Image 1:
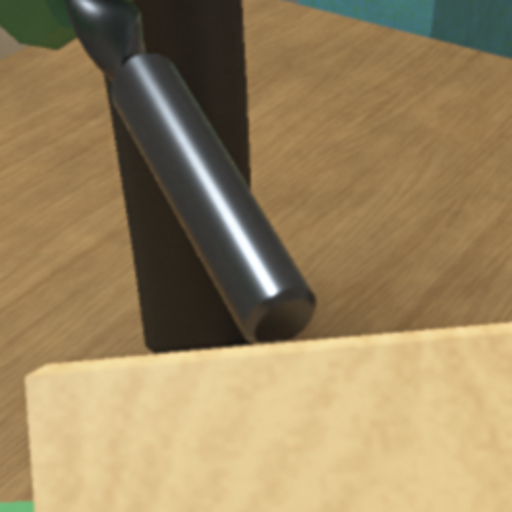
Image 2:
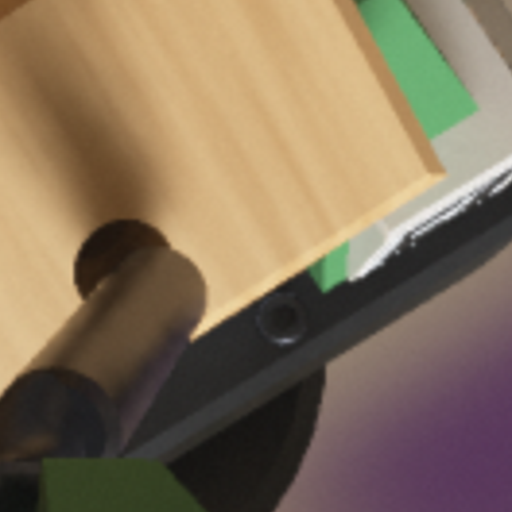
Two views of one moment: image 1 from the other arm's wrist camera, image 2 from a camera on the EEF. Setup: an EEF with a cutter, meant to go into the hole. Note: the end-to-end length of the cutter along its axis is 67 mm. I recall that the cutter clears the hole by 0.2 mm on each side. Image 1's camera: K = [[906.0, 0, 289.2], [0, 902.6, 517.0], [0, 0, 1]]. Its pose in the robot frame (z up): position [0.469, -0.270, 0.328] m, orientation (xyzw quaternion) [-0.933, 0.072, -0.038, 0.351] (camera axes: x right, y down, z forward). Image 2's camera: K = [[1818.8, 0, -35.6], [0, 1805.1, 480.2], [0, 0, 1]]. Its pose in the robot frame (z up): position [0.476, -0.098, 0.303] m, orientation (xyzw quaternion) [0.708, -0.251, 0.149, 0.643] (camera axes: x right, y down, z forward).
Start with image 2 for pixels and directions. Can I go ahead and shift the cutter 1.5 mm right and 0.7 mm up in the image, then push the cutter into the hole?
Not yet. That move goes the wrong way. Swing the cutter's tail end 21 deg right, pivoting on its leading end. Shift the cutter 1.5 mm left and 0.7 mm up in the image. Then slide it straight in.
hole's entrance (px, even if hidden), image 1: [277, 374]
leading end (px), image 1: [284, 323]
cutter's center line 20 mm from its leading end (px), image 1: [185, 154]
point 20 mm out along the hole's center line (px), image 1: [246, 152]
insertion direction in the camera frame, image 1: [0.13, 0.97, -0.22]
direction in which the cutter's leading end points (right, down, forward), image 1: [0.43, 0.82, -0.38]
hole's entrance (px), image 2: [124, 270]
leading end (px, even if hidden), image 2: [158, 294]
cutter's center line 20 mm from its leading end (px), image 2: [95, 378]
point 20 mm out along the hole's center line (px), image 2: [193, 358]
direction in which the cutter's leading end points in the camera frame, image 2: [0.26, -0.32, 0.91]
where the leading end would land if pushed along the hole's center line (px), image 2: [147, 280]
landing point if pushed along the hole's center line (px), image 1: [290, 365]
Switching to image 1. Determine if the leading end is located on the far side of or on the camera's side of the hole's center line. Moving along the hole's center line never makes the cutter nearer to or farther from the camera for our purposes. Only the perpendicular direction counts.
camera's side
